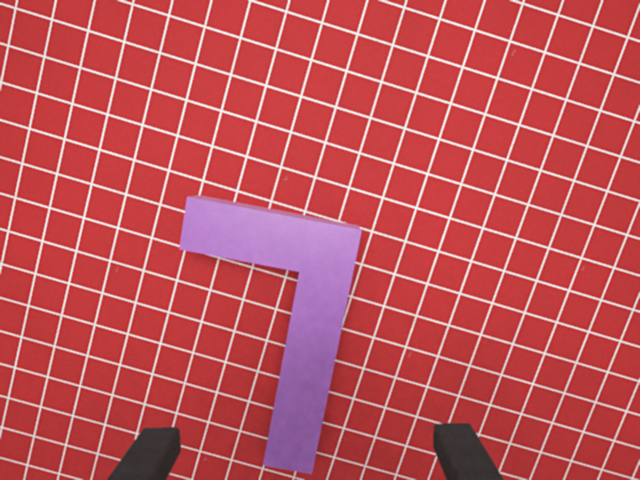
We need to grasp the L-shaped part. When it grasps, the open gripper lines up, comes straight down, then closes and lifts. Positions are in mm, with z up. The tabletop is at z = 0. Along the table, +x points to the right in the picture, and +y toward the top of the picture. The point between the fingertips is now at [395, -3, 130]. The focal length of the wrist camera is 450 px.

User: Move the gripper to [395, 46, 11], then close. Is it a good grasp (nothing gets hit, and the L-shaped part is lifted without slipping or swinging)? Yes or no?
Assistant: No
